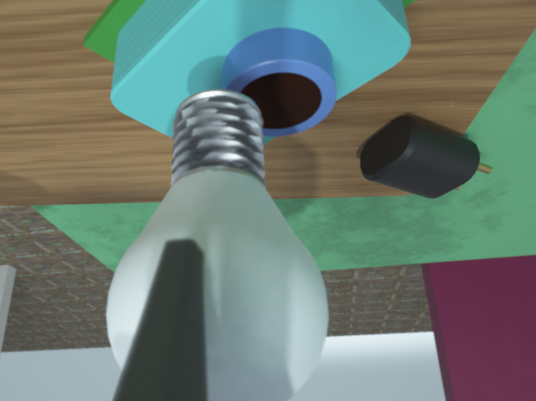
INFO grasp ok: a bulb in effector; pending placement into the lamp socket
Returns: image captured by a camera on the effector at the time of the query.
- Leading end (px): [218, 117]
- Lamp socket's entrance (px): [278, 103]
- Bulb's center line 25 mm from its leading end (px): [218, 193]
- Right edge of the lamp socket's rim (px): [321, 100]
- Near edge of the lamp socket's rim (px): [280, 72]
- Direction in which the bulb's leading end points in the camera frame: [0.00, -0.92, 0.40]
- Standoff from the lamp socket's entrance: 13.3 mm
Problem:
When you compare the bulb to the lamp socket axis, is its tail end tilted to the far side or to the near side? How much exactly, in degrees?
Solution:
0°
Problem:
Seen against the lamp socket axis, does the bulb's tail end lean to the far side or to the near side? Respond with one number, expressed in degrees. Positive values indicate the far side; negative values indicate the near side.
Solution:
0
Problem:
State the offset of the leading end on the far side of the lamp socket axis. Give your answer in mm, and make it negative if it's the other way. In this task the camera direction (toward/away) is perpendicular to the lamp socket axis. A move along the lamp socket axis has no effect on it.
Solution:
-10.9
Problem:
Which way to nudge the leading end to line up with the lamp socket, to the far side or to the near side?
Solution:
Far side
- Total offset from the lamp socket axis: 21.4 mm
